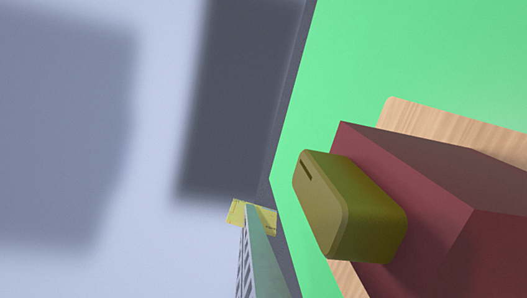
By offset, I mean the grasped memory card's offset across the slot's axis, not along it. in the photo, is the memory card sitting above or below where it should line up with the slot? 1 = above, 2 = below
2
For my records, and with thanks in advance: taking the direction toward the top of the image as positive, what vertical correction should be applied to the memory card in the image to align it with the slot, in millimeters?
+34.9 mm
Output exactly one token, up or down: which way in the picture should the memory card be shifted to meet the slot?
up
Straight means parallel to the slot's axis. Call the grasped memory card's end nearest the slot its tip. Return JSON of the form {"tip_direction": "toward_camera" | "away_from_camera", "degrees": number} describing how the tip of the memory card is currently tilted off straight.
{"tip_direction": "toward_camera", "degrees": 8}
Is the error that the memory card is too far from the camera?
Yes
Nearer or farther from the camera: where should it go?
nearer
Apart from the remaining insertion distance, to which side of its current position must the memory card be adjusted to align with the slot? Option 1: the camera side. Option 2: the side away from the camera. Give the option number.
1
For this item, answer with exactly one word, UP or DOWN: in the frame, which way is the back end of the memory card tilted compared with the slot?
UP
